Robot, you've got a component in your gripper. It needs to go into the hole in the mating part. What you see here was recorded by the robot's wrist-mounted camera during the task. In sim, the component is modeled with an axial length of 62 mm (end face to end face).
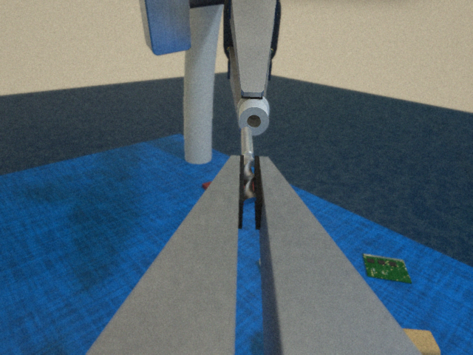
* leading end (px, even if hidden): (246, 131)
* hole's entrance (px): (253, 121)
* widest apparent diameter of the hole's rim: 14 px
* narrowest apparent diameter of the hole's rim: 13 px
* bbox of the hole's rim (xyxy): [246, 115, 260, 128]
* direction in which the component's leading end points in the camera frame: [0.00, -0.57, 0.82]
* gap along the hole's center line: 11.2 mm
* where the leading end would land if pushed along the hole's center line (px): (246, 123)
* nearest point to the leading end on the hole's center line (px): (254, 129)

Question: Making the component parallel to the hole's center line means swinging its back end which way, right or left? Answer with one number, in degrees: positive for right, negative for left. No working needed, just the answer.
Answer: -1

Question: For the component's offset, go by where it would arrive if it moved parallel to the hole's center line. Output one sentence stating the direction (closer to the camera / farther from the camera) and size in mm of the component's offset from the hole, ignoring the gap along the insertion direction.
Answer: The component is 1.0 mm farther from the camera.

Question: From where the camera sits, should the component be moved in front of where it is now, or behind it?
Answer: in front

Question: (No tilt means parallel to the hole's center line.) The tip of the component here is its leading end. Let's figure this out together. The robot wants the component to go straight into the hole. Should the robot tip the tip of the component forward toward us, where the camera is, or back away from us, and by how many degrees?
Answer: Back away from us, 4 degrees.

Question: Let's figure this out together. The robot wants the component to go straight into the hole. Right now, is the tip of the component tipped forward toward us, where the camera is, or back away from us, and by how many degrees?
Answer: Forward toward us, 4 degrees.
